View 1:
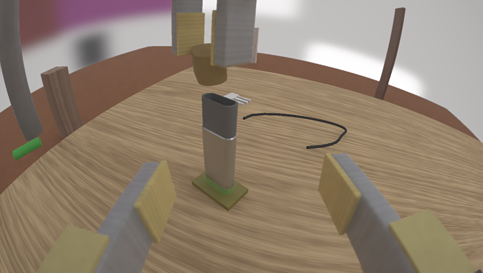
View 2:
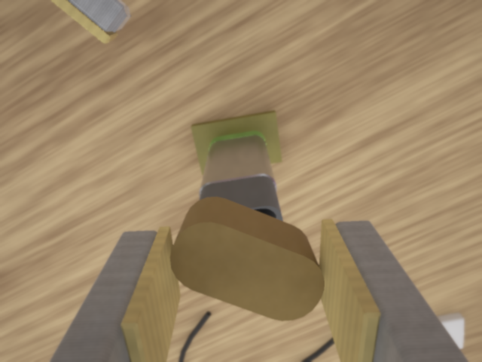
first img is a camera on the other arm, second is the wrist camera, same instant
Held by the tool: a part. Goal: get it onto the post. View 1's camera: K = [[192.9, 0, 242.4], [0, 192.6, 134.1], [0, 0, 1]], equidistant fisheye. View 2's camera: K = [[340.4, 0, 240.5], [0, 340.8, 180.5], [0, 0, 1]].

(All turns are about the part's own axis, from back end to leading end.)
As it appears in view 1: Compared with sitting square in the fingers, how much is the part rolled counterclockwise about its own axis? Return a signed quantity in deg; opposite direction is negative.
-25
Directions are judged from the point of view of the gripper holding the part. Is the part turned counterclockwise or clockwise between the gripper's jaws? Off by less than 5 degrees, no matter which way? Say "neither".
clockwise
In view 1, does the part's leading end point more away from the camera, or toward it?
away
